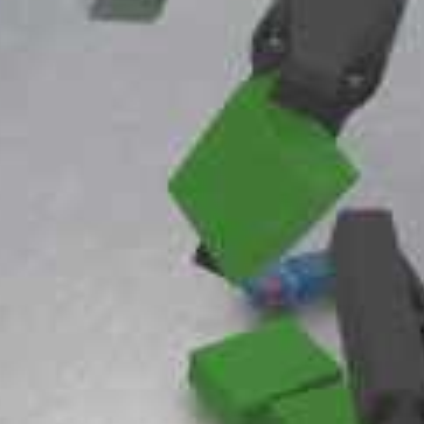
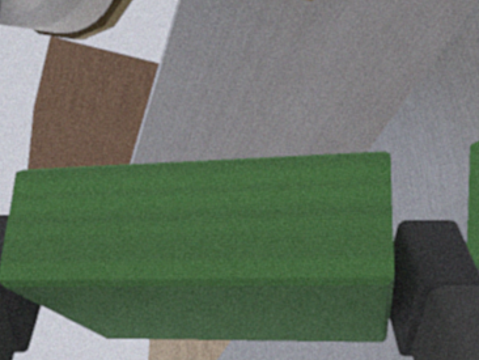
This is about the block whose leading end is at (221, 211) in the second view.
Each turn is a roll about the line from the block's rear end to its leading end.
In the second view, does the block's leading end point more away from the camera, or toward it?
away
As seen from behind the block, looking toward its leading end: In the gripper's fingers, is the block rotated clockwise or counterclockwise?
counterclockwise
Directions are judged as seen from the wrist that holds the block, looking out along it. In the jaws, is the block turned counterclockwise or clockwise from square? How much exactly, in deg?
counterclockwise, 13°
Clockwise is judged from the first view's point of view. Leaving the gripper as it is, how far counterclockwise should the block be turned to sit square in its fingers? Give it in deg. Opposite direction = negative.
13
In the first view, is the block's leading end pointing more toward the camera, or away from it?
toward
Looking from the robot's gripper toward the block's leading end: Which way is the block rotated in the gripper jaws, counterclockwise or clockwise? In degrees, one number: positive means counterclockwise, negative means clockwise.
13
